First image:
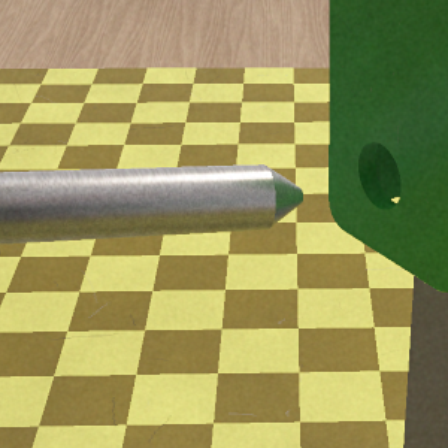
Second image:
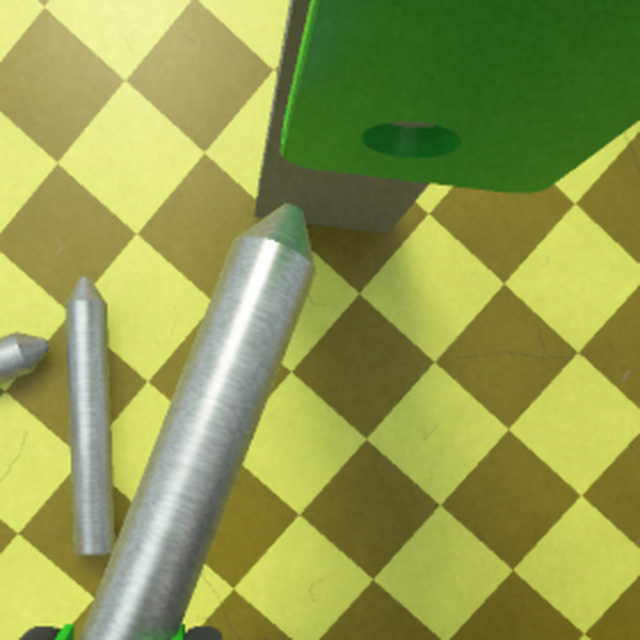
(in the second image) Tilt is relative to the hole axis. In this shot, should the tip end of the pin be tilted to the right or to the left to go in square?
It should be tilted to the left.

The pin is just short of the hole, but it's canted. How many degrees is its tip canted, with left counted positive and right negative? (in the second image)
-13°

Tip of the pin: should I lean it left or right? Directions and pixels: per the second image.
Left.

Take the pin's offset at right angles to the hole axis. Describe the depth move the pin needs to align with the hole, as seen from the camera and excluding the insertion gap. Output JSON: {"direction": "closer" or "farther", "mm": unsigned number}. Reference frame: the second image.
{"direction": "closer", "mm": 5.2}

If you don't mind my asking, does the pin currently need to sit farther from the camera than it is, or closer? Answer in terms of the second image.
closer

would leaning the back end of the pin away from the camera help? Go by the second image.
yes

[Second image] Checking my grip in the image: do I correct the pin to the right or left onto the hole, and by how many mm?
Right, 14.2 mm

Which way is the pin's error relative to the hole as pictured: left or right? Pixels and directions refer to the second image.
Left
